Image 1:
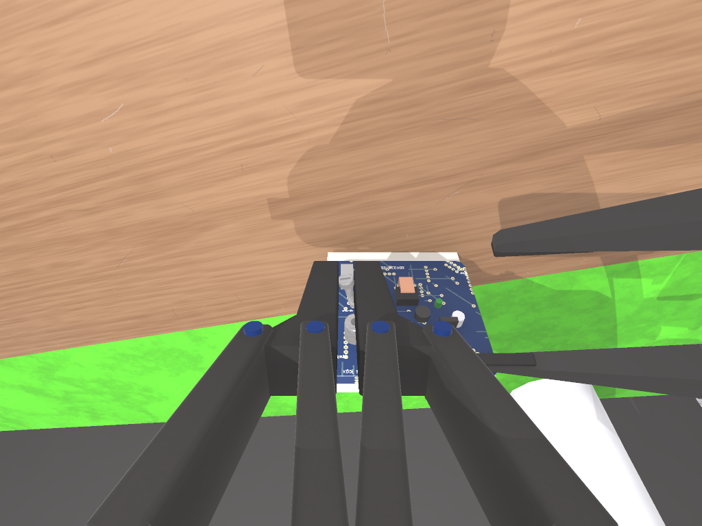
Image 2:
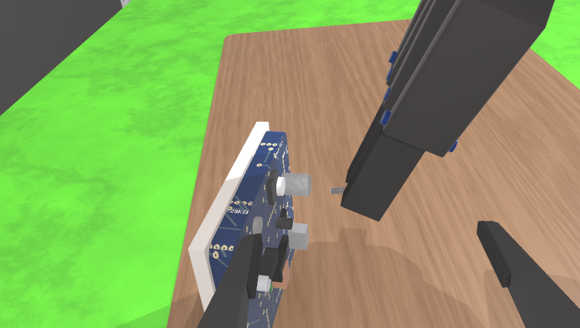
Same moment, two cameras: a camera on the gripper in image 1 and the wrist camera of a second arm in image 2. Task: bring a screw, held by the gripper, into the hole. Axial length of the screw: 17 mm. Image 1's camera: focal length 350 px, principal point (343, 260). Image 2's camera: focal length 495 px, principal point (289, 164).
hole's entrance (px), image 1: (355, 321)
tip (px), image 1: (353, 305)
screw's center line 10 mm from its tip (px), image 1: (348, 289)
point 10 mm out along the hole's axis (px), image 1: (355, 307)
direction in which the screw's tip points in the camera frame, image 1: [0.21, 0.67, 0.72]
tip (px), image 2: (330, 191)
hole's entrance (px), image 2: (309, 185)
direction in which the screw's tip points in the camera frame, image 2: [-1.00, 0.06, 0.05]
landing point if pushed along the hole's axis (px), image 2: (310, 189)
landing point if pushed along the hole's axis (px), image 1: (353, 316)

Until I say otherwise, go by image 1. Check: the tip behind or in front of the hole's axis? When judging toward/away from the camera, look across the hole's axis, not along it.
behind

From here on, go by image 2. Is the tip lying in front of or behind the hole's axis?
behind

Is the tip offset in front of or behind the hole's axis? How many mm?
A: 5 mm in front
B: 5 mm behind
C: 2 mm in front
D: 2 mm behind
D
